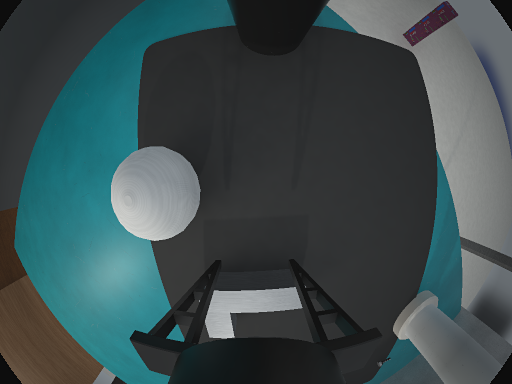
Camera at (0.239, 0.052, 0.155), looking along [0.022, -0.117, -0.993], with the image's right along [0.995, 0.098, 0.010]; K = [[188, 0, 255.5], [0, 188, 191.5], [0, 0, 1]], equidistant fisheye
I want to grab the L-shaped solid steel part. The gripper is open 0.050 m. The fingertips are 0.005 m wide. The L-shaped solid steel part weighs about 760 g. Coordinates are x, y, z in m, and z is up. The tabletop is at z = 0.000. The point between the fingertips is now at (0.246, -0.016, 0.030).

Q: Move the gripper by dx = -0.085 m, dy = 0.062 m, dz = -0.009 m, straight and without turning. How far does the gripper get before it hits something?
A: About 0.033 m

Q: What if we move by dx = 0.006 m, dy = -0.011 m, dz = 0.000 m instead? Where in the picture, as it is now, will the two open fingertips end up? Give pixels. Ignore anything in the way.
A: (228, 275) and (293, 274)

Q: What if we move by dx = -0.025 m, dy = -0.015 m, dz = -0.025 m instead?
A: (198, 260) and (253, 261)

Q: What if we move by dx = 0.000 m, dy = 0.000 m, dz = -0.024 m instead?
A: (225, 250) and (283, 249)
